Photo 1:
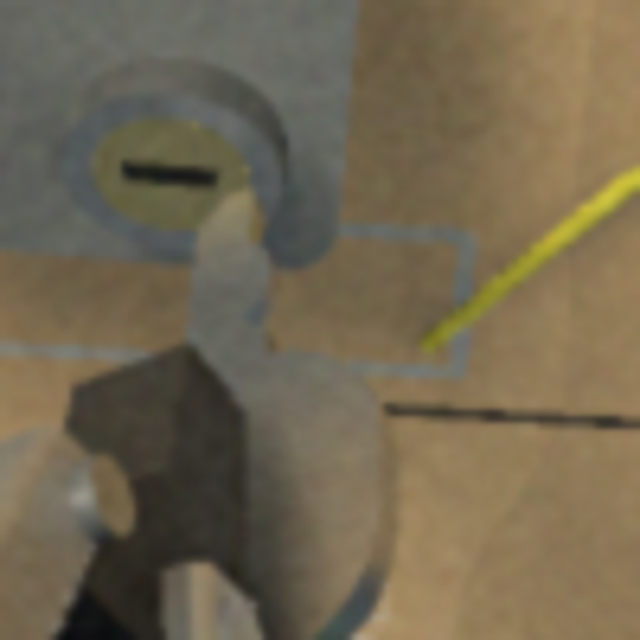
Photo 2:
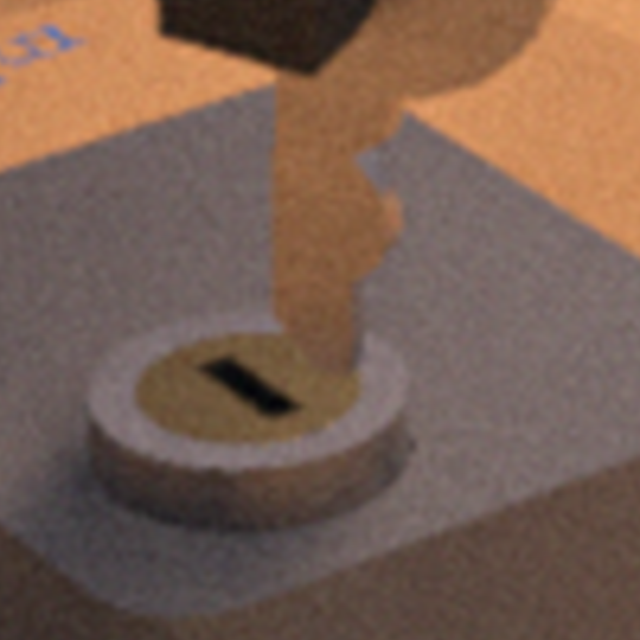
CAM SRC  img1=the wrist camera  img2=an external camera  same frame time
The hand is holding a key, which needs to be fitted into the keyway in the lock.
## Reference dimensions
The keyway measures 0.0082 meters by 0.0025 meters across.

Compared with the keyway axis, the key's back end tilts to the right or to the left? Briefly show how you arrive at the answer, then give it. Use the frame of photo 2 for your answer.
Tip at (337, 366)
10 mm back along its center line: (339, 216)
If it were straight, that would be at (333, 215)
The difference has a component of 5.5 px to the right
At about 17.32 px/mm, that's 5.5 / 17.32 = 0.3 mm
Its back end leans asin(0.3 / 10) = 2° that way, so its tip points to the left
Answer: right
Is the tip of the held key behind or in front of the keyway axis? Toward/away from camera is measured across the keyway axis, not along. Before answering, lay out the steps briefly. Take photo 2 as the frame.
Photo 2: tip at (337, 366), keyway at (249, 388)
Photo 1: tip at (245, 198), keyway at (171, 175)
Let g be the gap along the axis, d the offset away from photo 2's camera, and s the offset to the right in photo 2
s ≈ 5.2 mm
In photo 2 it looks 1.0 mm out along the axis: 0.87 g + 0.49 d = 1.0
In photo 1 it looks 6.4 mm across the axis (right is positive): -0.9 d + 0.43 s = 6.4
Solving: g = 3.8 mm, d = -4.6 mm
Answer: in front
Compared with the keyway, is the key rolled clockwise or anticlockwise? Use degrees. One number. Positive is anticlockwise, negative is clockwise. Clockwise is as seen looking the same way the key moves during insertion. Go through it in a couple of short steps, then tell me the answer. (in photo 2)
Across its tip, its midline runs from (320, 362) to (355, 370)
Matched to the keyway, that would run from (326, 358) to (348, 374)
So it's rolled about 31° anticlockwise
Answer: 31
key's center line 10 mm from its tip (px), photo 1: (237, 287)
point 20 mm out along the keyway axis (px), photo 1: (137, 357)
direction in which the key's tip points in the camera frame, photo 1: [0.06, -0.65, 0.76]
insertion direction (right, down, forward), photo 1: [0.09, -0.66, 0.74]
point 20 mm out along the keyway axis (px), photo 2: (238, 87)
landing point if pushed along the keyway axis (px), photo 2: (339, 422)
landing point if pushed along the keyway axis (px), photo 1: (250, 166)
